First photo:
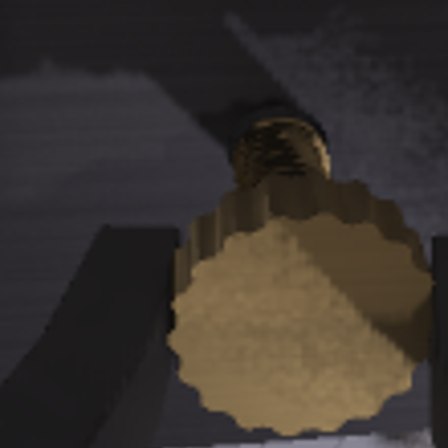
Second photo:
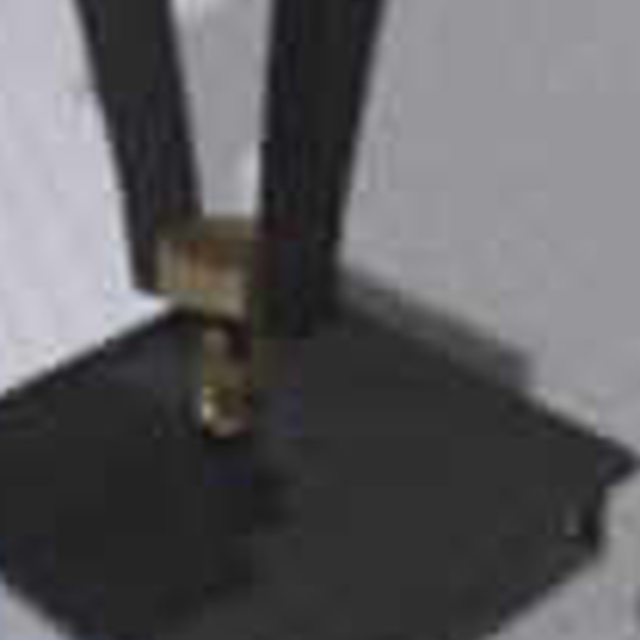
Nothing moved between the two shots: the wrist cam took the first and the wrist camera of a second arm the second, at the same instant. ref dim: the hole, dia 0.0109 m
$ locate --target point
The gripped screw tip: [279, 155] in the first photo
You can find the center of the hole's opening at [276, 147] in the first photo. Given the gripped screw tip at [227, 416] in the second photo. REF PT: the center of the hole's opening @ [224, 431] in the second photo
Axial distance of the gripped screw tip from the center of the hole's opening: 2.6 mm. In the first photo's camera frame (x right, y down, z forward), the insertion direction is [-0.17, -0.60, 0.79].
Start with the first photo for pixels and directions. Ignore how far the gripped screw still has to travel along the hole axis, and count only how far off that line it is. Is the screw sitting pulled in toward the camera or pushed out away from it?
Pulled in toward the camera, 0.9 mm.
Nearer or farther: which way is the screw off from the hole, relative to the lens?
Nearer
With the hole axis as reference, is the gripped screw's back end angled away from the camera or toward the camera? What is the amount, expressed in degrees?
9 deg toward
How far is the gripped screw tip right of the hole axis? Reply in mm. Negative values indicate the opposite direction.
0.1
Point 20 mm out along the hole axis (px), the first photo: [294, 274]
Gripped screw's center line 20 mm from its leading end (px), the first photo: [295, 259]
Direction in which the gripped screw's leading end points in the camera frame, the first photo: [-0.17, -0.46, 0.87]
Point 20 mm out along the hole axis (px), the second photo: [216, 329]
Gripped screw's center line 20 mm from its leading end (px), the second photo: [234, 306]
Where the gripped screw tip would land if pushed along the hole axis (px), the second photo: [228, 429]
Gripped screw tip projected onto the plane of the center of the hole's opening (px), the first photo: [277, 140]
